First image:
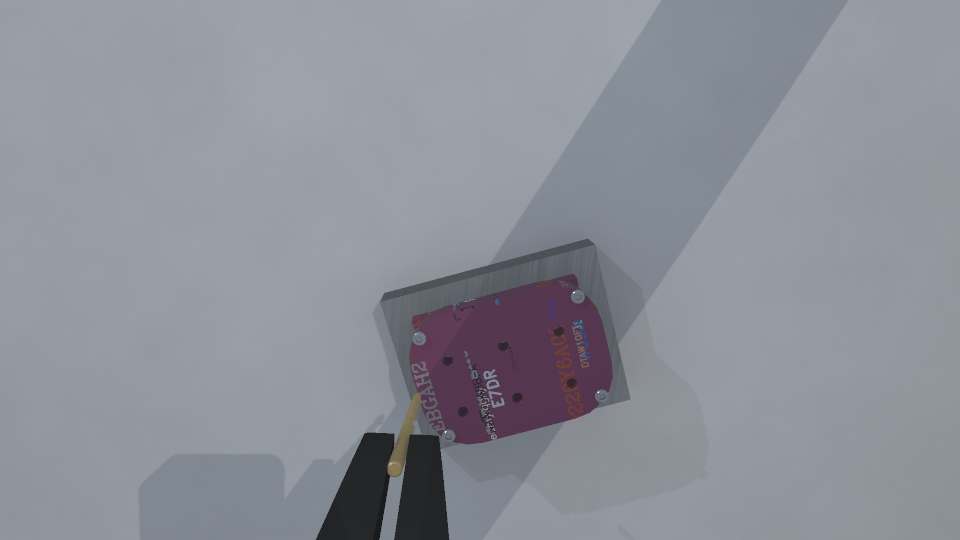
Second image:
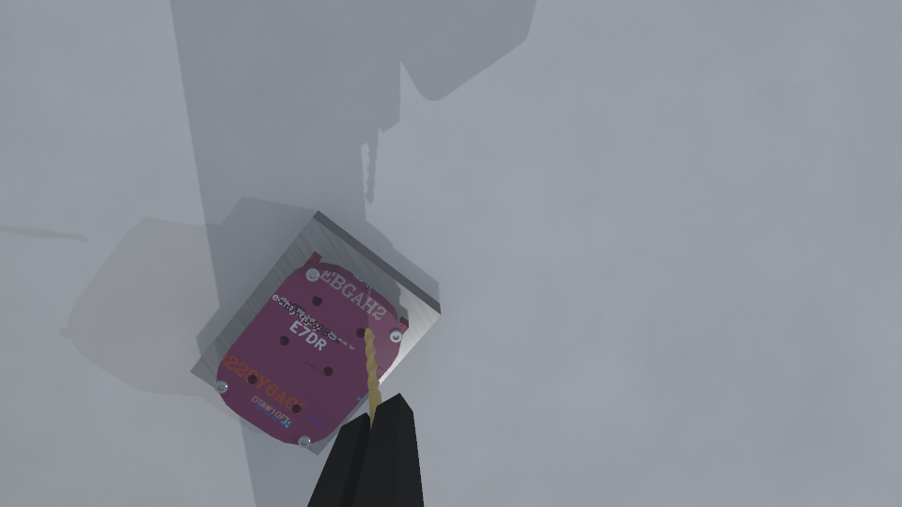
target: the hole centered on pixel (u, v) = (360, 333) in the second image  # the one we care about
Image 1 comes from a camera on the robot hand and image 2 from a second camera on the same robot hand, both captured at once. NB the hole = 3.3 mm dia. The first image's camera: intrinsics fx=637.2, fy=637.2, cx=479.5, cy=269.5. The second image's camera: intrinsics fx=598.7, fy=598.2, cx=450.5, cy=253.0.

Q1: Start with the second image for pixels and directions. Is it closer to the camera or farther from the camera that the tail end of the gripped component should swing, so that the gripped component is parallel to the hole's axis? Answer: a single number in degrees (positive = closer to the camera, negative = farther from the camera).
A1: 5
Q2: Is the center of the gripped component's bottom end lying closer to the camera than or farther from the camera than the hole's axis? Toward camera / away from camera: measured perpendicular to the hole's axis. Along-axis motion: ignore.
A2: Closer
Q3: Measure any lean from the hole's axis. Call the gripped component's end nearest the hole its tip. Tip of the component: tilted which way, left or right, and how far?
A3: 8° to the left
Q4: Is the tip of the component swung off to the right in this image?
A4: No.
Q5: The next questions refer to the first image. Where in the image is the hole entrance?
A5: (448, 360)
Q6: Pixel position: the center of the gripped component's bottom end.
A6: (418, 397)
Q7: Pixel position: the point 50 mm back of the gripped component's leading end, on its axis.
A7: (397, 461)
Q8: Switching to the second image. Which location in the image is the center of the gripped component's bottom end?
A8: (369, 331)
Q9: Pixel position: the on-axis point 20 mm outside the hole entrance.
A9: (355, 360)
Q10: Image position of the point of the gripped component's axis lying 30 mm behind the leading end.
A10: (374, 392)
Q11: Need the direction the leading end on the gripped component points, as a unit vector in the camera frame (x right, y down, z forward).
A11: [-0.17, -0.38, 0.91]
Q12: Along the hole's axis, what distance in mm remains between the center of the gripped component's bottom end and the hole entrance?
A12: 18.0 mm
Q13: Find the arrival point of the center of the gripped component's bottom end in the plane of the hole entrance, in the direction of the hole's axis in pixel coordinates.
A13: (373, 309)
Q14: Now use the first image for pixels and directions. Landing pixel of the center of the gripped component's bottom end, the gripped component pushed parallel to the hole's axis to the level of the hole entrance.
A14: (421, 373)
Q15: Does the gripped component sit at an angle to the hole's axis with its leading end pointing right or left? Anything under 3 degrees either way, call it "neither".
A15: neither
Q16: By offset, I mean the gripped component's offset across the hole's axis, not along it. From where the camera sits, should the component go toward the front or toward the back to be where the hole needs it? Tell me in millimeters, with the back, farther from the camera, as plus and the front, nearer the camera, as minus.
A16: -4.9 mm
